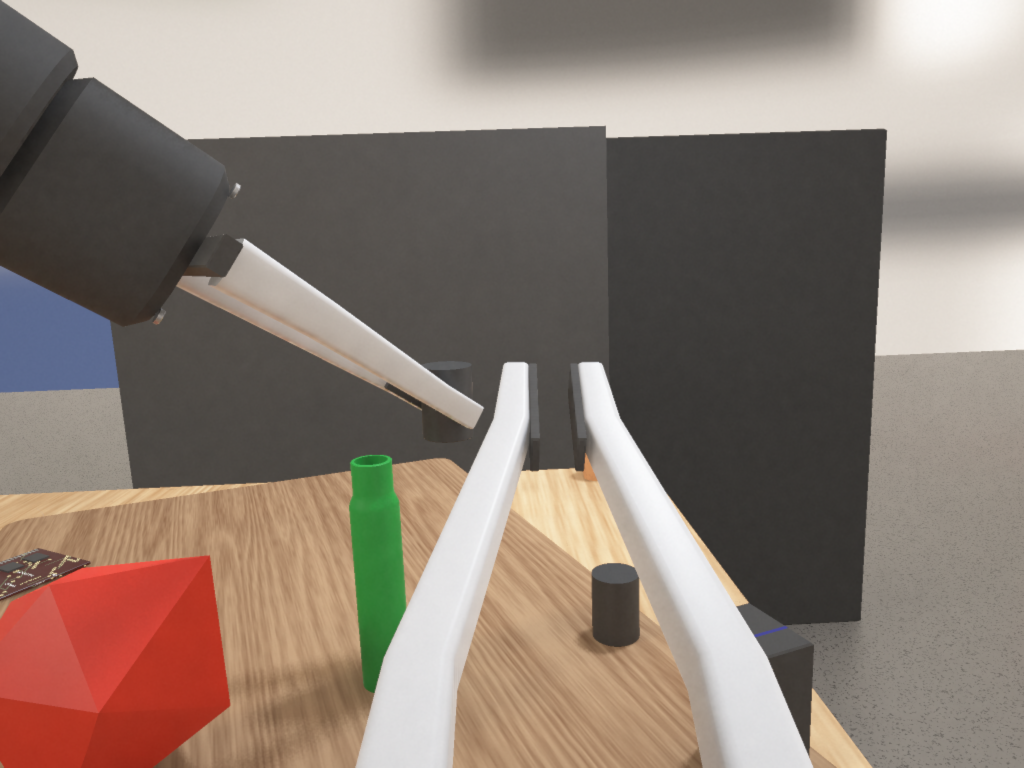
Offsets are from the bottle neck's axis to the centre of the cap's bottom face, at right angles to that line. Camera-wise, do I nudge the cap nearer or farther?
nearer
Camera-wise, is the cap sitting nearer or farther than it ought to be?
farther
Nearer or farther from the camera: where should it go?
nearer
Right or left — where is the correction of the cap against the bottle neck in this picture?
Left
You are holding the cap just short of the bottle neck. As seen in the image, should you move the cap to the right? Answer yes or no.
No
